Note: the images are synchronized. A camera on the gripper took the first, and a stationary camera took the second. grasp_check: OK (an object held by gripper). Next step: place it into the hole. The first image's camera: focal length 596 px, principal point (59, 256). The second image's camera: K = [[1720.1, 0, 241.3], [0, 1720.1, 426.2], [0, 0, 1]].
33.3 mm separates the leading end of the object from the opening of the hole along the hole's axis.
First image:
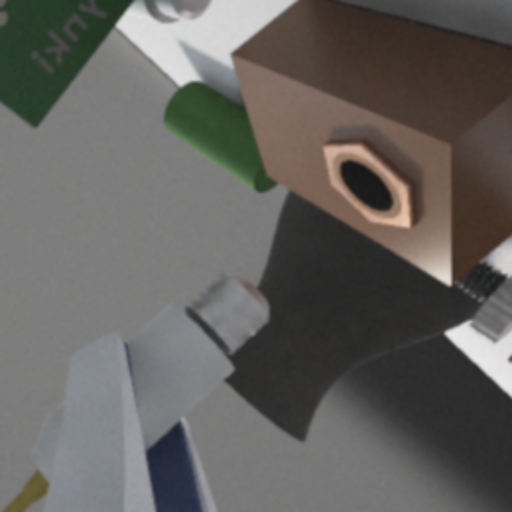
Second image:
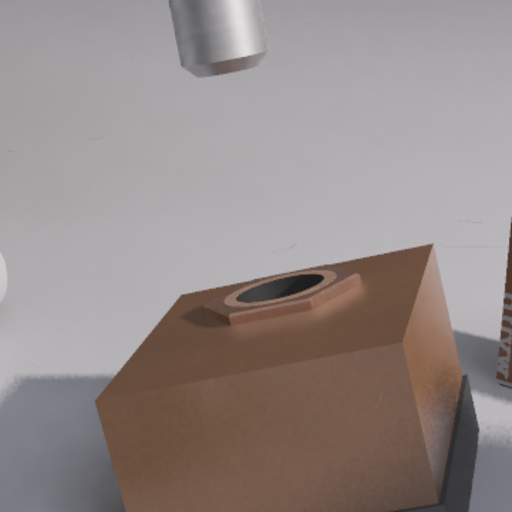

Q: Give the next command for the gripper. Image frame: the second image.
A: Swing the object's tail end 3 degrees left, pivoting on its tip. Shift the object 2.5 mm towards the camera. Then slide it straight in.
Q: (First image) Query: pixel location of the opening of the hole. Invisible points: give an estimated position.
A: (365, 185)
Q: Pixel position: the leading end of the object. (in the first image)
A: (251, 290)
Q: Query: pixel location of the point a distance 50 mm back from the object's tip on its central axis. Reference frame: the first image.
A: (71, 455)
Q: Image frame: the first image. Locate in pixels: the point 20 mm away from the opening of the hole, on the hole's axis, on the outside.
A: (292, 245)
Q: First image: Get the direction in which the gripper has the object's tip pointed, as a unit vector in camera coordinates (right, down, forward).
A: [0.74, -0.67, 0.02]
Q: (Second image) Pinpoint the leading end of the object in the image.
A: (227, 71)
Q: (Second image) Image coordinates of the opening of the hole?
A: (280, 288)
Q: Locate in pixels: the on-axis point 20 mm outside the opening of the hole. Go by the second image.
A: (248, 160)
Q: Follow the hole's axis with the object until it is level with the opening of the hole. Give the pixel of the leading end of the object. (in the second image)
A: (280, 284)
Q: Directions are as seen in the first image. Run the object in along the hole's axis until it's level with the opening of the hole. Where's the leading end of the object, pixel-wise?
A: (375, 189)
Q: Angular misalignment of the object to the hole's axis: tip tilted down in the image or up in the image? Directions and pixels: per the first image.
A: up
